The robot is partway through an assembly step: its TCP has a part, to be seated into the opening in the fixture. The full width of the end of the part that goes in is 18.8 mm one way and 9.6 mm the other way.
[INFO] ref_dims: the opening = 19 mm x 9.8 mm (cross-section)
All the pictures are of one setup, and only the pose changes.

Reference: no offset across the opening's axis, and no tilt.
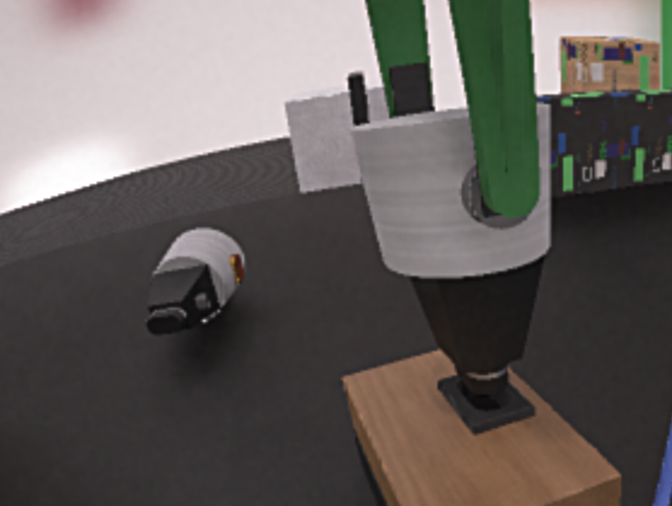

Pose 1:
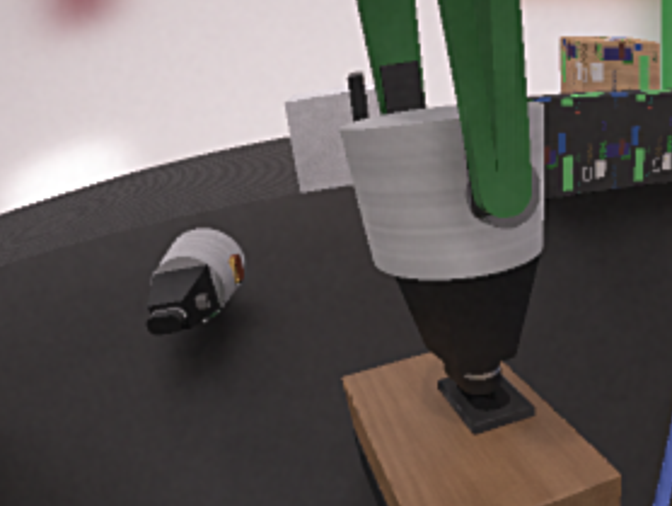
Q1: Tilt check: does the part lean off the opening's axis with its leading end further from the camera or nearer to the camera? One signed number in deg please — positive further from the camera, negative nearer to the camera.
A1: 1
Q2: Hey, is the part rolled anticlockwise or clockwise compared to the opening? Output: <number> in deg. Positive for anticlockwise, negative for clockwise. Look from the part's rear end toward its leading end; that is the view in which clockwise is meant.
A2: 7
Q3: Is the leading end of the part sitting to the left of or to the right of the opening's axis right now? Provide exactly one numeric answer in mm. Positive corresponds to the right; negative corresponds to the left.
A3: -2.2
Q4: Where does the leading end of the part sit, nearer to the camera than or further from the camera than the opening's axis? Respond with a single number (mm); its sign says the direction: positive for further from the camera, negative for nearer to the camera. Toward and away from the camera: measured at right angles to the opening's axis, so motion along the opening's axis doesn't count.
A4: -0.5
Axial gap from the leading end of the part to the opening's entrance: 4.7 mm

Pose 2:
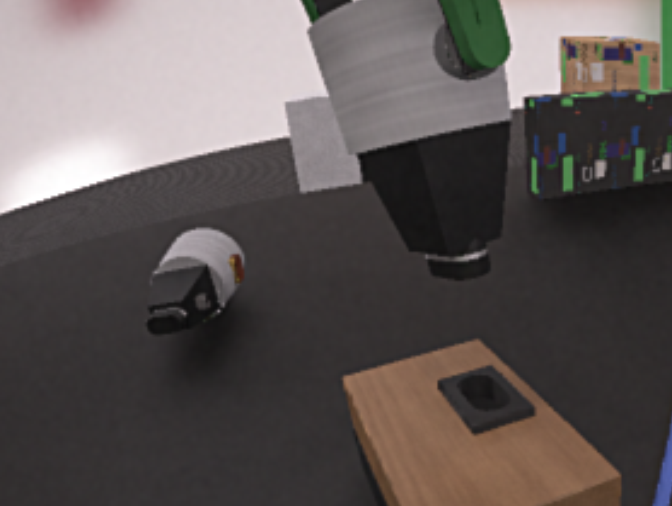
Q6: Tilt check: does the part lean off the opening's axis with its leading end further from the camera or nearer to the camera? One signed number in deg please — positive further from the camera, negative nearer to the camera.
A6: -5
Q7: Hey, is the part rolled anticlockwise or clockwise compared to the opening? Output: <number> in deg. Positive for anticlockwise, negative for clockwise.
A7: 14
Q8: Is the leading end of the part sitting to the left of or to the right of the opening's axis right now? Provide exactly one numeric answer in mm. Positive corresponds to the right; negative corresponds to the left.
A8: -2.0
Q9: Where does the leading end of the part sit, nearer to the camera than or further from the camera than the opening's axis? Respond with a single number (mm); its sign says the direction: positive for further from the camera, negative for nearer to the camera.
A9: 6.3
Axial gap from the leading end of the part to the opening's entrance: 29.3 mm
